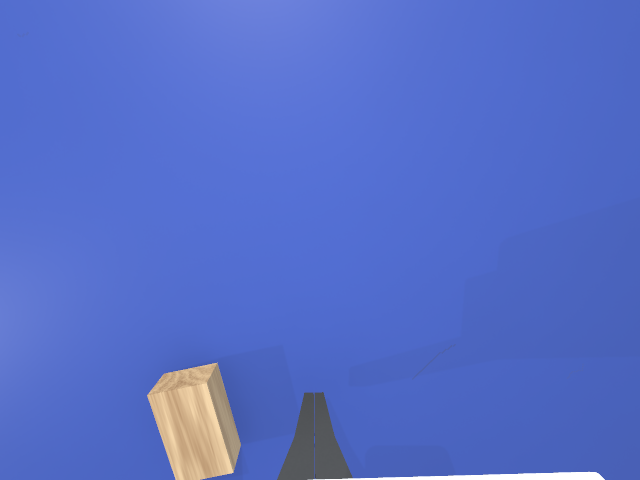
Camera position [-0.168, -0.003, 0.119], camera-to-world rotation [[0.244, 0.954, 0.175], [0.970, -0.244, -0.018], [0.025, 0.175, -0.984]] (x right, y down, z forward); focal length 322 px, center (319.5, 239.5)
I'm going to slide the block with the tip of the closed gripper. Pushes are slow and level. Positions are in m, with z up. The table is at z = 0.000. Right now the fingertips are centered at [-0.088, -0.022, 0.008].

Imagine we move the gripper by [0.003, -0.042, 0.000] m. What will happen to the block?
It slides, and turns clockwise by about 15° (seen from above).

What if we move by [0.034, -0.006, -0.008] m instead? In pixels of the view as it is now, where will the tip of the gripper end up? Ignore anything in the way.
[319, 460]

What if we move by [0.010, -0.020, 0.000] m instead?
[269, 436]
